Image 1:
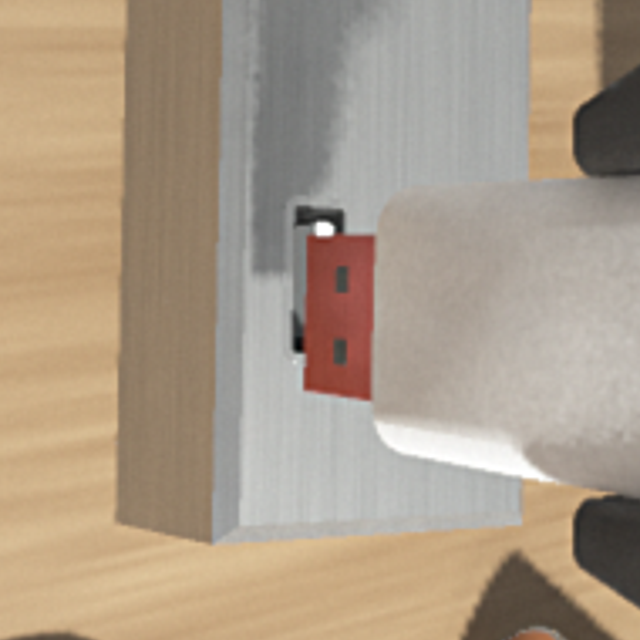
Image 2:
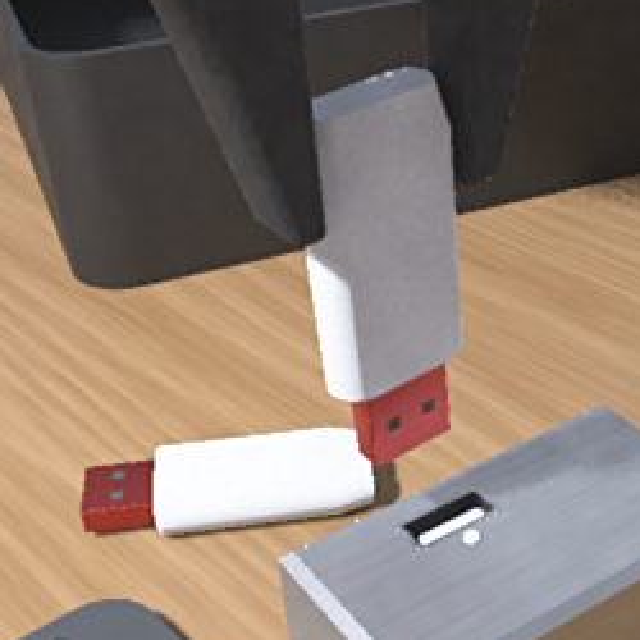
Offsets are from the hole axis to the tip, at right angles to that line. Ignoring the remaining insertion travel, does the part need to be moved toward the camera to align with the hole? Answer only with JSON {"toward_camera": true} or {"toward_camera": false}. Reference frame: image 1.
{"toward_camera": false}
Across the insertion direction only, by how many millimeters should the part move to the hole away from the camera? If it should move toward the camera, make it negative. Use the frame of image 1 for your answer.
+5 mm
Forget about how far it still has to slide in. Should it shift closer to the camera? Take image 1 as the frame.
No
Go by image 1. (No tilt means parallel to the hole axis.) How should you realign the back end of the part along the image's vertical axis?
Tilt it up
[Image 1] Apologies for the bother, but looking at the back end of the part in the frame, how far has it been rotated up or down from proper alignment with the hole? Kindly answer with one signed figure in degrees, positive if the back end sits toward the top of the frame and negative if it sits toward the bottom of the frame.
-3°
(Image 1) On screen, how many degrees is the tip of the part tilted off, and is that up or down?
3°, up
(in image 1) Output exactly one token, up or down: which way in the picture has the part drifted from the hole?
down
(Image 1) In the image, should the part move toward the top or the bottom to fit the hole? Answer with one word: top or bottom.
top
